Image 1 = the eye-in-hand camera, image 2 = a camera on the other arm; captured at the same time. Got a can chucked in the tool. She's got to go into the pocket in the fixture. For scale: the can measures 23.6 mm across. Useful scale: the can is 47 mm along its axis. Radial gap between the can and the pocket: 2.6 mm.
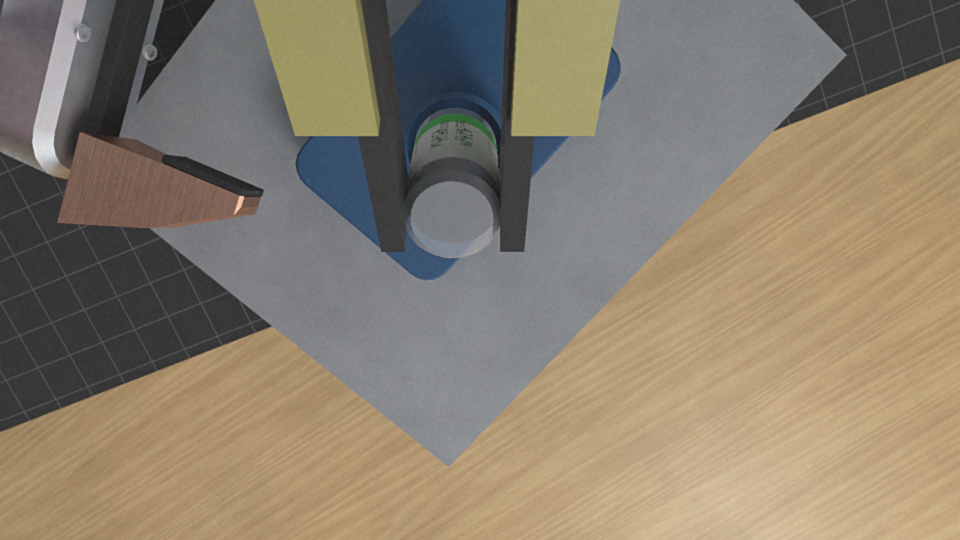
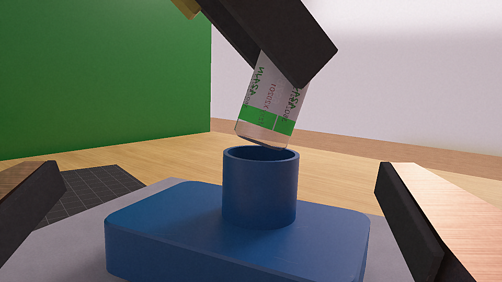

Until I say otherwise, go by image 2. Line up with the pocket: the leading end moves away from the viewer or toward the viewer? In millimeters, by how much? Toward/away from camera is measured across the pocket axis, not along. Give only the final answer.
0.3 mm away
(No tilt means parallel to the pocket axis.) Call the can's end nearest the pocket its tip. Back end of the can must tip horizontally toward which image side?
Left
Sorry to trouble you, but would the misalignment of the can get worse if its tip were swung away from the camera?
No
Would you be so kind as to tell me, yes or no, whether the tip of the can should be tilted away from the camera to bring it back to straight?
Yes
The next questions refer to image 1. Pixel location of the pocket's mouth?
x=455, y=148
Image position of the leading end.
x=455, y=144
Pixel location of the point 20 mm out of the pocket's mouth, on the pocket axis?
x=453, y=153
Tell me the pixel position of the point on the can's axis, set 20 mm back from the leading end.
x=454, y=172
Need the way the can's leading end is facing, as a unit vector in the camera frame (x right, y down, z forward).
[-0.01, -0.52, 0.85]
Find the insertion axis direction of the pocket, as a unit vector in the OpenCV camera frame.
[0.00, -0.23, 0.97]
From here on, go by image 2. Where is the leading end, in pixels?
x=258, y=142
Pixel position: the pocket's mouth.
x=261, y=152
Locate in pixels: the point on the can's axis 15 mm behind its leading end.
x=270, y=109
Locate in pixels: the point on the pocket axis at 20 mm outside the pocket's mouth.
x=263, y=105
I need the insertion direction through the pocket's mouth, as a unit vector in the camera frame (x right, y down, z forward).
[-0.04, 0.98, 0.18]
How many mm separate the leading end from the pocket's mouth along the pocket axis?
4.3 mm
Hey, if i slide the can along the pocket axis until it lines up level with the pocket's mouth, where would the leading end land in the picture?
x=258, y=152
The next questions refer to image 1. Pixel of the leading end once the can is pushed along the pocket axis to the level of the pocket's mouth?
x=456, y=143
